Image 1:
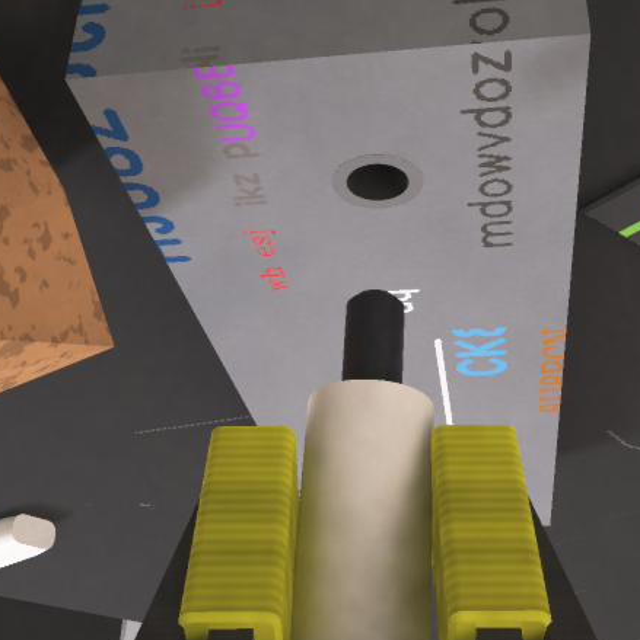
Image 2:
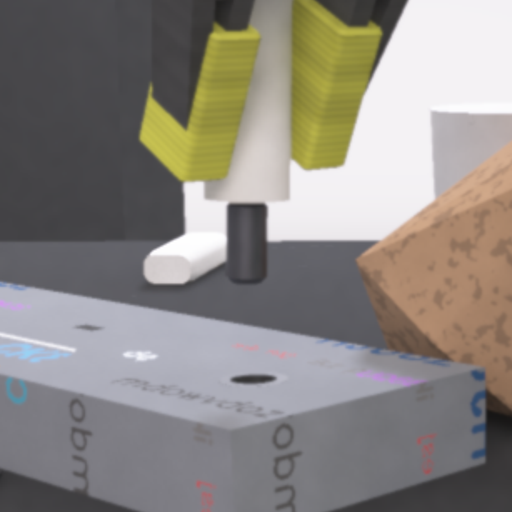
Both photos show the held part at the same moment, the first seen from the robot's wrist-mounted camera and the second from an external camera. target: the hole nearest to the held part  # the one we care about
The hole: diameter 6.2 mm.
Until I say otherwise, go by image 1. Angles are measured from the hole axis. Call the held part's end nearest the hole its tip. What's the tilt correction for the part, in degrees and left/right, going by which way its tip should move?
2.4° left
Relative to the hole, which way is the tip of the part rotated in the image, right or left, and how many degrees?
Right, 2.4 degrees
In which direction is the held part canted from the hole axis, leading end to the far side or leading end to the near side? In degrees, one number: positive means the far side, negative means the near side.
0.0
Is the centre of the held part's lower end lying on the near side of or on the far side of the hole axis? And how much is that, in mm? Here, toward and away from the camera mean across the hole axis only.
Far side, 1.2 mm
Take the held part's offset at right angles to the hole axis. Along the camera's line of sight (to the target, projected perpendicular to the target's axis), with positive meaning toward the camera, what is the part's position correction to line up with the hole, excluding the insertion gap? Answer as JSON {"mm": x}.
{"mm": 1.2}
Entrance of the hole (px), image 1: (377, 182)
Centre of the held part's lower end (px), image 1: (376, 299)
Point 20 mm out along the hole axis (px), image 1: (377, 362)
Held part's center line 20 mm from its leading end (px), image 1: (365, 503)
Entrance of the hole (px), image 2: (253, 379)
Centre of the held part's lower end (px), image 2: (246, 282)
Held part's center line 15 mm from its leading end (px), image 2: (247, 168)
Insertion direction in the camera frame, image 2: [0.01, 0.99, 0.16]
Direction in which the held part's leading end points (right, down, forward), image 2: [-0.02, 0.99, 0.13]
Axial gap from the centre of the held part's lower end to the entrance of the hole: 12.8 mm
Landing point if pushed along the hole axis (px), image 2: (249, 377)
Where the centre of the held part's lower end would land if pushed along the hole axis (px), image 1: (376, 189)
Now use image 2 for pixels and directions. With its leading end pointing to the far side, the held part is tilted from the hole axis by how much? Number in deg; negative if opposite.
-1.4
